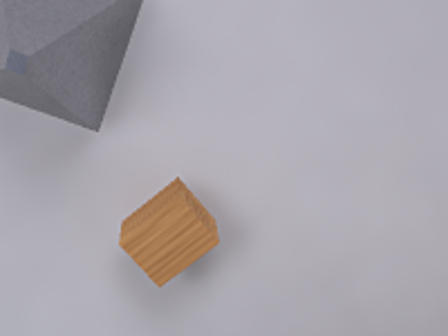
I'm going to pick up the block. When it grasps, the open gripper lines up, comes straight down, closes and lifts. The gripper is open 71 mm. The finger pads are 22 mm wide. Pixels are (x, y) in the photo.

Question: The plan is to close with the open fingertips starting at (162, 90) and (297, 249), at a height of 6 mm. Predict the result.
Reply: The fingers miss it, and close on air.
